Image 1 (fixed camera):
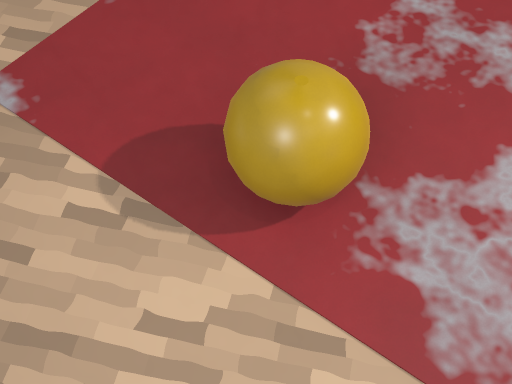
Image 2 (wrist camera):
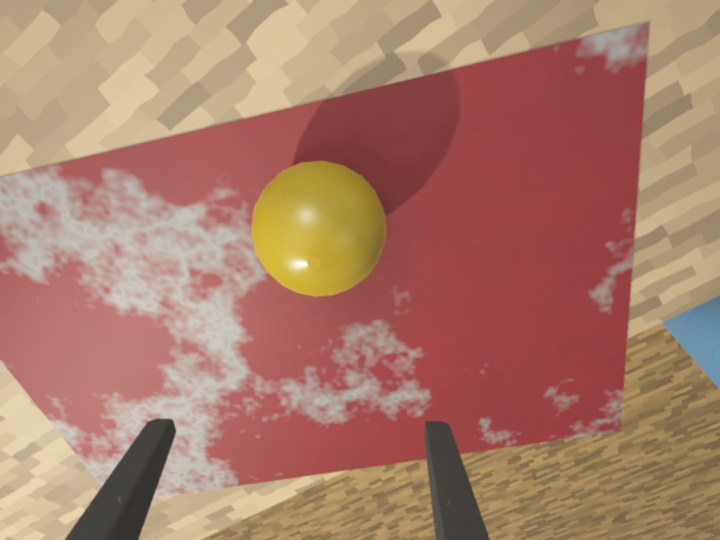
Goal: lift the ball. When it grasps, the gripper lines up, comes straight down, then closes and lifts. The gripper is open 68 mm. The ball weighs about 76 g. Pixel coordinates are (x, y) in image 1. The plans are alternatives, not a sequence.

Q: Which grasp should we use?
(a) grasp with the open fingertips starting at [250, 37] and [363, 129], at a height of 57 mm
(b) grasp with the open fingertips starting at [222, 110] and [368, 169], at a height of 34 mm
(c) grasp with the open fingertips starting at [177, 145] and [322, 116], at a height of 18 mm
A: (b)

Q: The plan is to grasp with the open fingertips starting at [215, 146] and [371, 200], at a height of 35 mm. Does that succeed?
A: No

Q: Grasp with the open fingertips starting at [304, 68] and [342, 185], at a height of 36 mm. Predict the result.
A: It's held firmly, and lifts cleanly.

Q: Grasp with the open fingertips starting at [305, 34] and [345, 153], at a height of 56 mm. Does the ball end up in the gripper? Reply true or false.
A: false

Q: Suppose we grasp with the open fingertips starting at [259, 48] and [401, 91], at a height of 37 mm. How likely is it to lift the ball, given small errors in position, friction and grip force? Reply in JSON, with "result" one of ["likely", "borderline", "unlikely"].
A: {"result": "unlikely"}

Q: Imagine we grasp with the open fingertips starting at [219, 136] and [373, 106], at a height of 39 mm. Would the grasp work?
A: Yes.

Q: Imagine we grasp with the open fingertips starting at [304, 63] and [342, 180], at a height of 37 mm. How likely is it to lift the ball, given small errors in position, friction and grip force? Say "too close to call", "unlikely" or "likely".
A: likely
